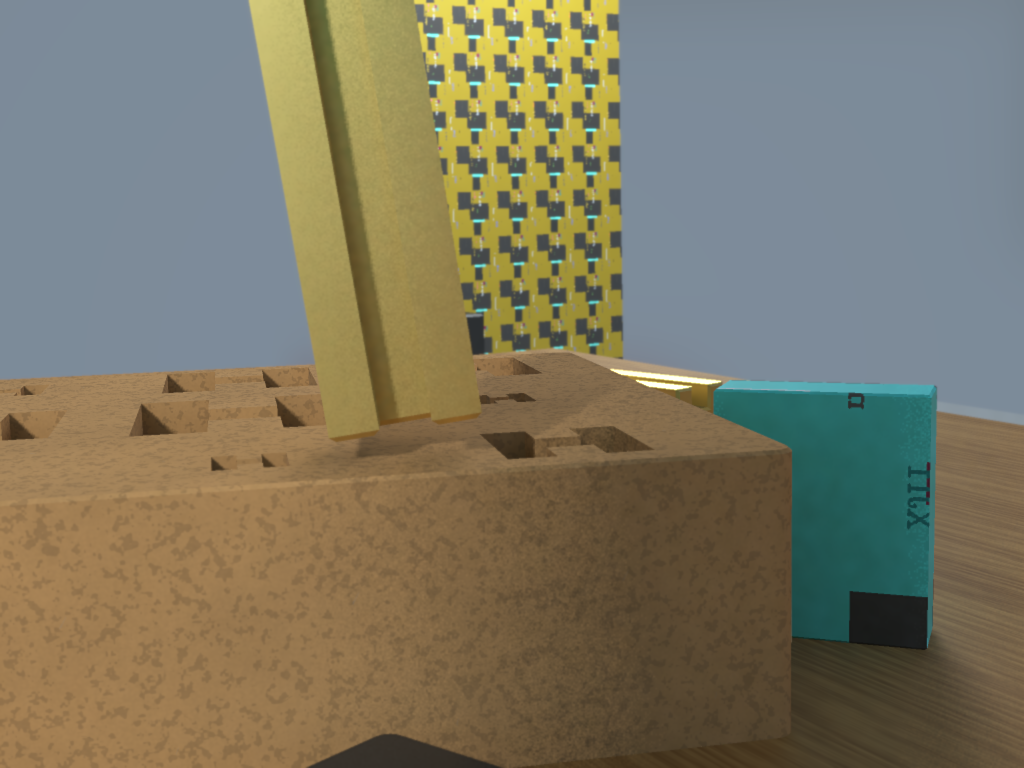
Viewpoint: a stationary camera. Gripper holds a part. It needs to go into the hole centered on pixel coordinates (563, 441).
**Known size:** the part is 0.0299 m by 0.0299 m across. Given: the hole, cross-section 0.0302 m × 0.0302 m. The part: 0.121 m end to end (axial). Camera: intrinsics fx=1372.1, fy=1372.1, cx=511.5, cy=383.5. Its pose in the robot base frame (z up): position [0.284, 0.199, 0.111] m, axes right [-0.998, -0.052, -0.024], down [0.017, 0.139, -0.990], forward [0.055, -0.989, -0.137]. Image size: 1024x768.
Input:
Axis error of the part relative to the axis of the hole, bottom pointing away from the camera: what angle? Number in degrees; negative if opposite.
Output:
+1.0
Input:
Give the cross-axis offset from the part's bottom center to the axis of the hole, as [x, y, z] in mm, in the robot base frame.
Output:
[-31.8, -7.9, 0.0]
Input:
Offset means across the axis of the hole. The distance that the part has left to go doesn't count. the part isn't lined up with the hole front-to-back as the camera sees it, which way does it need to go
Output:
back, away from the camera
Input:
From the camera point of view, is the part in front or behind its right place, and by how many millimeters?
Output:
In front, 5 mm
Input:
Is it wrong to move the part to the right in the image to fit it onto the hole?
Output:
No
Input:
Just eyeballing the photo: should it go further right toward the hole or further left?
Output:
It should go further right.
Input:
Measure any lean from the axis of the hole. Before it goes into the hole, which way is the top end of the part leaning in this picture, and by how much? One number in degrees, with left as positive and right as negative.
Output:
7.6°
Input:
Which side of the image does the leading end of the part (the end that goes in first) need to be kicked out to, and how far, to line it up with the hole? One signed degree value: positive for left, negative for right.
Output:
7.6°
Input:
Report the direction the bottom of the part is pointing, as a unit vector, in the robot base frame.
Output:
[-0.13, -0.03, -0.99]
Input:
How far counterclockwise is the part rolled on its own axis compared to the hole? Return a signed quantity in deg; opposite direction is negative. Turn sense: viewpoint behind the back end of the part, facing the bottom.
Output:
-7.5
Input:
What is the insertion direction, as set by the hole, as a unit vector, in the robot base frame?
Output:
[0.00, 0.00, -1.00]
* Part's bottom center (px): x=406, y=418
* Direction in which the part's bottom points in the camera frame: [0.16, 0.98, 0.16]
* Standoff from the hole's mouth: 7 mm
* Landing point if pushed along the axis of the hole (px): x=407, y=450
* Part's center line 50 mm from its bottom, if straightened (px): x=397, y=169
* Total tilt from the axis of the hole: 7.7°
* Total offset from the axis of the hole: 33 mm
